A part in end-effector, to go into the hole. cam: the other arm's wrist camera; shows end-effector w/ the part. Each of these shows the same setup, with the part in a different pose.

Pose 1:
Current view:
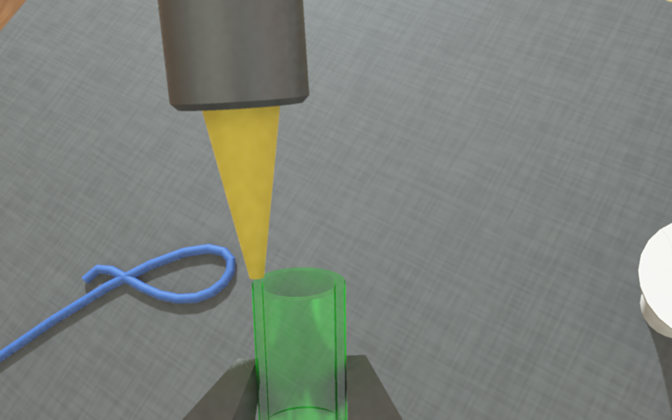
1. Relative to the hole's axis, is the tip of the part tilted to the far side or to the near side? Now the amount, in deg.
Near side, 1°
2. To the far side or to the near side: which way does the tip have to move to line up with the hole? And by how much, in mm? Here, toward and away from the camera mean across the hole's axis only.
Far side, 2 mm
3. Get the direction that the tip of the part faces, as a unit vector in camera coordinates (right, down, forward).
[0.06, 0.97, 0.22]

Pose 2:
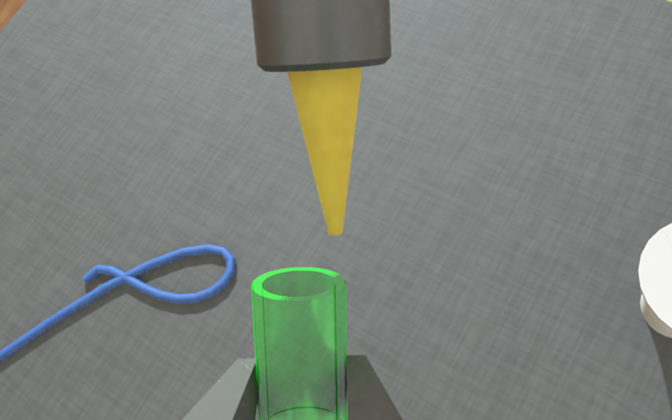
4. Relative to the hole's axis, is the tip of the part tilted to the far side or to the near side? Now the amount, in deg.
Far side, 2°
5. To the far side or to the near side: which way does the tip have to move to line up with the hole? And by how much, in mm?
Near side, 2 mm
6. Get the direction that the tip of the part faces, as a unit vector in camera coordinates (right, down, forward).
[0.06, 0.96, 0.28]
